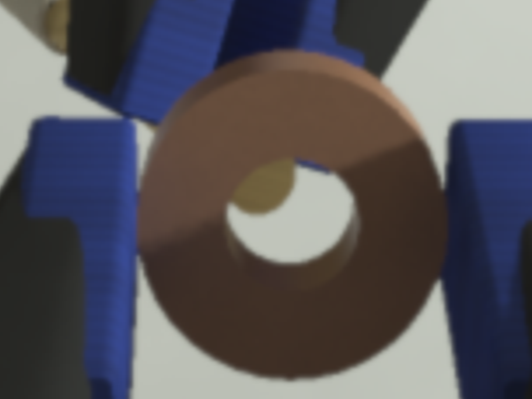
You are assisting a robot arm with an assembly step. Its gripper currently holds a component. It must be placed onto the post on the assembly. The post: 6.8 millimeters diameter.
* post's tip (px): (261, 176)
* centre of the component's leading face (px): (289, 199)
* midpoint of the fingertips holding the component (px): (290, 196)
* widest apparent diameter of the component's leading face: 300 px
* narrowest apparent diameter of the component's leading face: 296 px
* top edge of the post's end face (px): (261, 137)
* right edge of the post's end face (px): (296, 171)
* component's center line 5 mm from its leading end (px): (291, 223)
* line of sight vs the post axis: 30°
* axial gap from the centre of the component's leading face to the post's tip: 9.3 mm
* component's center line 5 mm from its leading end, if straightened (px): (314, 220)
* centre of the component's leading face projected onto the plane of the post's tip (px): (245, 163)

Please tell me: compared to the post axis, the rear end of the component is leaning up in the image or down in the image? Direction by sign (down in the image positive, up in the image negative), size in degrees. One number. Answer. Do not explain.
1

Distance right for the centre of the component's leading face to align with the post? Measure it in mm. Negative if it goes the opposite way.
1.5

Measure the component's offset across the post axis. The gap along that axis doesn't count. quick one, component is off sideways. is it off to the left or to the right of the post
to the left

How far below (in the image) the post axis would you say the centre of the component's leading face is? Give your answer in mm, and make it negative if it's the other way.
-1.4

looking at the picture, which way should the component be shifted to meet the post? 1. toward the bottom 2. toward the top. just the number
1
